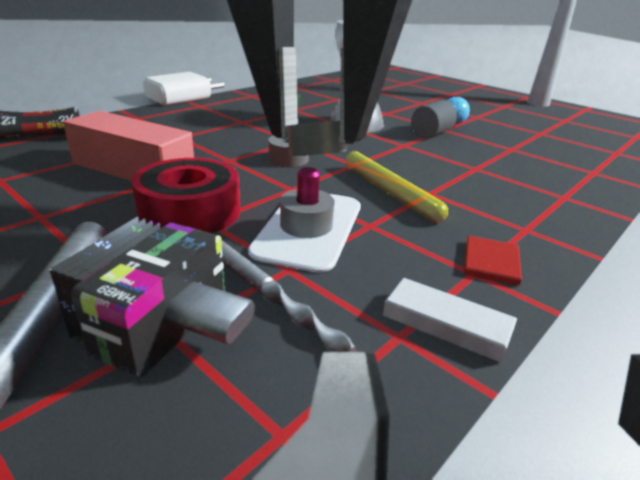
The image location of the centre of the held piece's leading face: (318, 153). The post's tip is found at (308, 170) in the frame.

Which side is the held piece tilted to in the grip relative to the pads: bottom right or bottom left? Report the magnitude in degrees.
Right, 8°
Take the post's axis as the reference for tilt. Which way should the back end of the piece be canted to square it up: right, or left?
It should be canted right.
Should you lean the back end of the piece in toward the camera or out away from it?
toward
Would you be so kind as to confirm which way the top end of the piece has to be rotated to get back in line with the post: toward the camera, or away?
Toward
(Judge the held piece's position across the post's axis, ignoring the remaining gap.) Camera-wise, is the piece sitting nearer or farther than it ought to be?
farther
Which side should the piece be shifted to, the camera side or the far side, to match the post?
The camera side, 2.3 mm.
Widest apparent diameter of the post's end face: 17 px
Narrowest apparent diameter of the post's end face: 7 px
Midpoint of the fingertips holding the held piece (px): (317, 139)
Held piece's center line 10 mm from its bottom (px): (316, 127)
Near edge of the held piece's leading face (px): (317, 155)
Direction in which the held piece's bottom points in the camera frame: [0.08, 0.97, 0.23]
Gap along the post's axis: 6.4 mm
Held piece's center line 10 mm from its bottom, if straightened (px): (319, 129)
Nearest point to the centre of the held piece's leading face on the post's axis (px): (309, 155)
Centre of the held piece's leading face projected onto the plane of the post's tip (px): (317, 168)
